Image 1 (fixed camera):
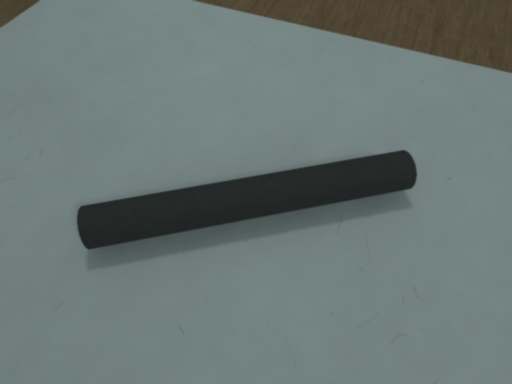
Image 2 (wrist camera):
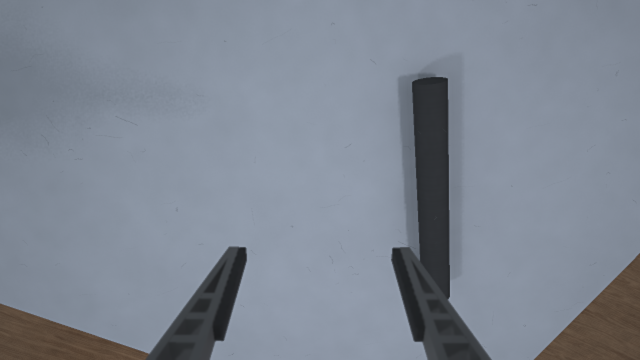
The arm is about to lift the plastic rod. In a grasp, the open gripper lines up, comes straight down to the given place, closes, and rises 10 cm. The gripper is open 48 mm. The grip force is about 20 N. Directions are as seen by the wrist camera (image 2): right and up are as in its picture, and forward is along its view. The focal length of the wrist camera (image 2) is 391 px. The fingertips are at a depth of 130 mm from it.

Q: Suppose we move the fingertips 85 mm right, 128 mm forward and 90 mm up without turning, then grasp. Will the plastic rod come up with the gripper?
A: No.

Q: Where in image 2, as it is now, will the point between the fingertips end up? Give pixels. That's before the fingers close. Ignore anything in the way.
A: [448, 79]

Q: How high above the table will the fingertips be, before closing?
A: 16 mm
